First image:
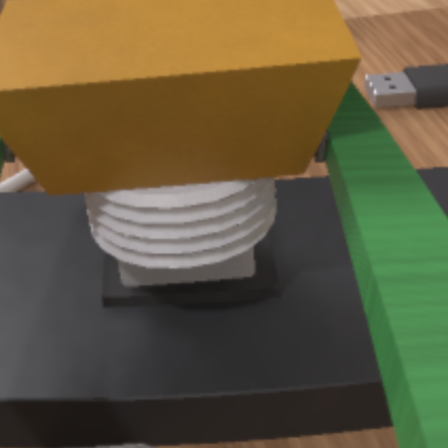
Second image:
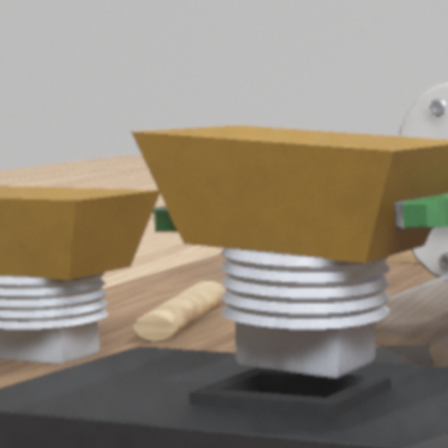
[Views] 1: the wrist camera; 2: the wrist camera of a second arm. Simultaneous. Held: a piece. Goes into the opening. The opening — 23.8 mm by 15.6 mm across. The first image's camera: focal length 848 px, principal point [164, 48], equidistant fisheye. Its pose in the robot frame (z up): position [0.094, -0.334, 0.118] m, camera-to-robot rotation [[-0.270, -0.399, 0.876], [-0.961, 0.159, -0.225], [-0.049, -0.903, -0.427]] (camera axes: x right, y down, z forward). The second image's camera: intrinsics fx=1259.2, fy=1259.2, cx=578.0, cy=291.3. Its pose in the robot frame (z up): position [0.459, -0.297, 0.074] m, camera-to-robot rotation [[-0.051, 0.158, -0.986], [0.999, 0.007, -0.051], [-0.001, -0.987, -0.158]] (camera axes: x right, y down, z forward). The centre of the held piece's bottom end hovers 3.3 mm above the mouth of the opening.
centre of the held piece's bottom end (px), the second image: [306, 363]
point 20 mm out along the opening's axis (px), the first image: [184, 164]
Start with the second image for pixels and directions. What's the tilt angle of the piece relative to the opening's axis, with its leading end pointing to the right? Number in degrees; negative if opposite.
-2
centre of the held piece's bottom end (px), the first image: [187, 256]
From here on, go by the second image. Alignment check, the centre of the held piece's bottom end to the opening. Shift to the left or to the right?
left
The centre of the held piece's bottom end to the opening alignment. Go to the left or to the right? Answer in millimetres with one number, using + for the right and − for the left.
-2.9
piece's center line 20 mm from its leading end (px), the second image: [306, 266]
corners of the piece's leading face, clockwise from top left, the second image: [239, 364], [277, 349], [371, 362], [336, 377]
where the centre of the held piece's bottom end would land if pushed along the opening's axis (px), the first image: [188, 270]
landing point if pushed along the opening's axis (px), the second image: [306, 379]
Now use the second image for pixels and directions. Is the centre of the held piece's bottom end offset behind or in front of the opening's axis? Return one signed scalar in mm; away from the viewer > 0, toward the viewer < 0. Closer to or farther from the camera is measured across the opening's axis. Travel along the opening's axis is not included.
+4.6
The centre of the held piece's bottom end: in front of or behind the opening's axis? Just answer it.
behind
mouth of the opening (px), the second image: [292, 384]
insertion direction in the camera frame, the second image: [0.00, 0.99, 0.16]
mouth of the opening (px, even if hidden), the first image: [188, 252]
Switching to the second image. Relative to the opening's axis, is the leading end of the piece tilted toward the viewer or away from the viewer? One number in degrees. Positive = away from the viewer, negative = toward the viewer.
+2
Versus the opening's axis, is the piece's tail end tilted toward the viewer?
yes
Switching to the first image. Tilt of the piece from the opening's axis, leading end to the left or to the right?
right
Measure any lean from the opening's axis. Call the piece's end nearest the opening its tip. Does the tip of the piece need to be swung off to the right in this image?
No.
